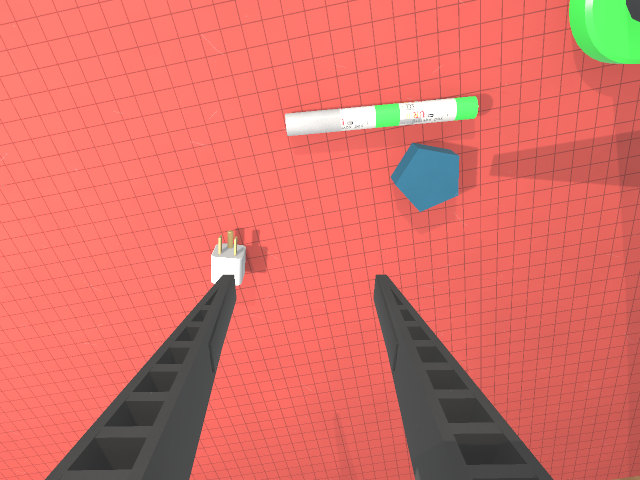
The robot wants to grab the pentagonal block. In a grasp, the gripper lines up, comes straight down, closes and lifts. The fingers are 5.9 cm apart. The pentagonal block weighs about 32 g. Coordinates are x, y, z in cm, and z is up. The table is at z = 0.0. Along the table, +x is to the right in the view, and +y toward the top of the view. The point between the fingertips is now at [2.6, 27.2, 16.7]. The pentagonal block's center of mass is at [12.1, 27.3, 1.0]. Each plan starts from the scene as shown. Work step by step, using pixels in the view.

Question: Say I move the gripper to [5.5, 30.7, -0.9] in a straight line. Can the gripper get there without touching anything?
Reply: Path of the gripper's tip: [305, 286] to [342, 128]
Height above the table: 16.7 cm to -0.9 cm
After 15.7 cm, a finger hits the marker at [294, 131].
Answer: No.

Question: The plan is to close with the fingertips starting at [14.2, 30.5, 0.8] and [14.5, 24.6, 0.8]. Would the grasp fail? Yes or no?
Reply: Open fingertips: [457, 135] and [450, 207]
Their height above the table: 0.8 cm
Way in: clear.
The fingers overlap it by 1.2 cm from their tips.
Width at the pads: 3.5 cm
Once gripped, the pads press on it about 20° from head-on.
Weight: about 32 g
Center of mass: [426, 176], 2.1 cm horizontally from the middle of where it's gripped
The pads can hold that.
Answer: No

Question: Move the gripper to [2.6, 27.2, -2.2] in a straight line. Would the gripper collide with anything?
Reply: Path of the gripper's tip: [305, 286] to [307, 167]
Height above the table: 16.7 cm to -2.2 cm
After 16.8 cm, a finger hits the table at [343, 167].
Answer: Yes

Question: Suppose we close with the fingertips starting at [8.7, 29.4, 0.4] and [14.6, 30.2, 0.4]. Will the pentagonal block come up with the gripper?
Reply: Open fingertips: [384, 148] and [460, 137]
Their height above the table: 0.4 cm
Way in: clear.
The fingers overlap it by 1.6 cm from their tips.
They only catch its edge, so the first finger pushes it aside.
Answer: No

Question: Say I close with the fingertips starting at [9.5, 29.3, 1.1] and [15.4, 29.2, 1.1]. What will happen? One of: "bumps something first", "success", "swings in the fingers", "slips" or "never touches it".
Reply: Open fingertips: [396, 151] and [472, 152]
Their height above the table: 1.1 cm
Way in: clear.
The fingers overlap it by 0.9 cm from their tips.
Width at the pads: 3.7 cm
Once gripped, the pads press on it about 20° from head-on.
Weight: about 32 g
Center of mass: [426, 176], 1.9 cm horizontally from the middle of where it's gripped
The pads can hold that.
Answer: success
